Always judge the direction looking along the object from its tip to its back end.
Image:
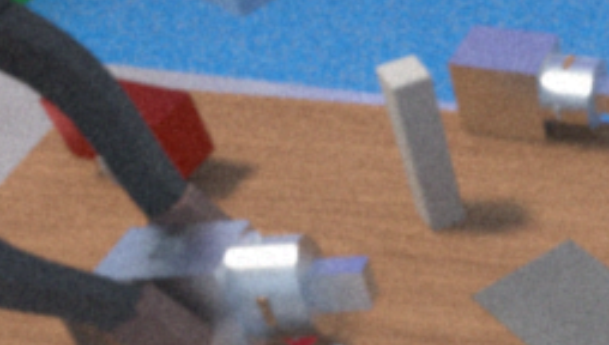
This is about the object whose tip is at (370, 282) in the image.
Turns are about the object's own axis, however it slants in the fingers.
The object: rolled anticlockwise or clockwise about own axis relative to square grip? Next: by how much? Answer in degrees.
clockwise, 10°
